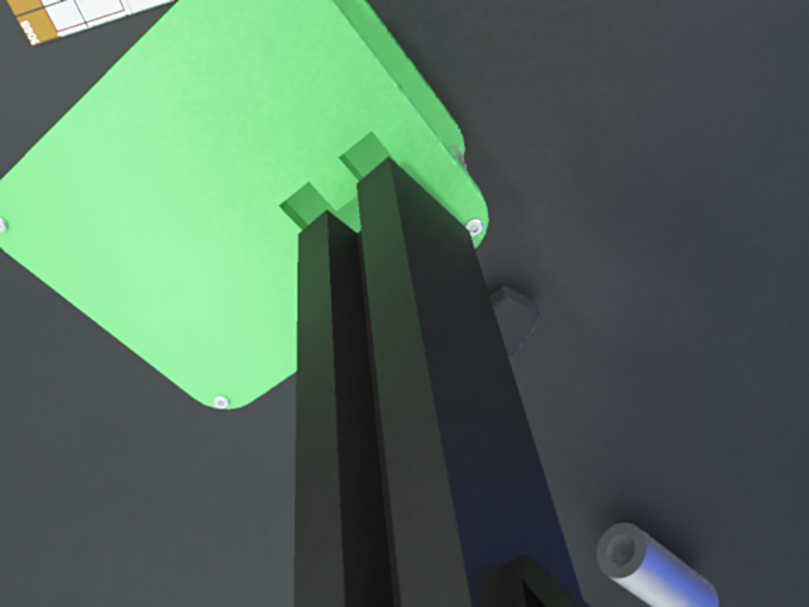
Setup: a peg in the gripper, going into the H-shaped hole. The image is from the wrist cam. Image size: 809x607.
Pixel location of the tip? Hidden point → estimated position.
(385, 232)

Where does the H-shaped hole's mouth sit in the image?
(363, 214)

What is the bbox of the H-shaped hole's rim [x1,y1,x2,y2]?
[287, 130, 439, 287]

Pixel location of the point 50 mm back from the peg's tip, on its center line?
(413, 418)

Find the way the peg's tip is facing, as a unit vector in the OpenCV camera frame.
[-0.12, -0.70, 0.71]

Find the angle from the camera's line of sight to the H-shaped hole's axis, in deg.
24.1°

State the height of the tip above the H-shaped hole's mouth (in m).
0.005 m

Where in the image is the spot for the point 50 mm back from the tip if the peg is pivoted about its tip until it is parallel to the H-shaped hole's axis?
(385, 374)

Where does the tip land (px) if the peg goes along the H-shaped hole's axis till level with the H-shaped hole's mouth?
(385, 221)

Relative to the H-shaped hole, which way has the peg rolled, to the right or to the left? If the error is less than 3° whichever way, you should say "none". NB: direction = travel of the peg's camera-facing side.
left

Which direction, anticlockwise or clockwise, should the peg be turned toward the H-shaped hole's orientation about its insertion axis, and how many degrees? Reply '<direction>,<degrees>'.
clockwise,4.5

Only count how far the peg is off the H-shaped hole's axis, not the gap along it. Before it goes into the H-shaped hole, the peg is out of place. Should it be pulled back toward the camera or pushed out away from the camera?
Pulled back

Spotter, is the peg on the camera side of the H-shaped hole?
No

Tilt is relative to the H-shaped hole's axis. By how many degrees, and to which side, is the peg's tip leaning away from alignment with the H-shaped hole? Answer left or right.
5.7 degrees, left

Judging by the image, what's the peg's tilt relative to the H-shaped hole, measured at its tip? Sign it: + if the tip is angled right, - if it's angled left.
-5.7°

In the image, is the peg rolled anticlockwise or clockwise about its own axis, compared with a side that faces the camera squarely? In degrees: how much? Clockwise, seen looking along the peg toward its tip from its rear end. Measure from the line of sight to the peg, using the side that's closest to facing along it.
anticlockwise, 35.9°

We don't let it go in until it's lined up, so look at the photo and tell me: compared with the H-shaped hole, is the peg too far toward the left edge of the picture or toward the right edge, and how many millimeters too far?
Toward the right edge, 5 mm

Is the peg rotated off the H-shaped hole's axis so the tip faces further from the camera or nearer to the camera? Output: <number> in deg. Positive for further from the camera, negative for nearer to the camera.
-11.7
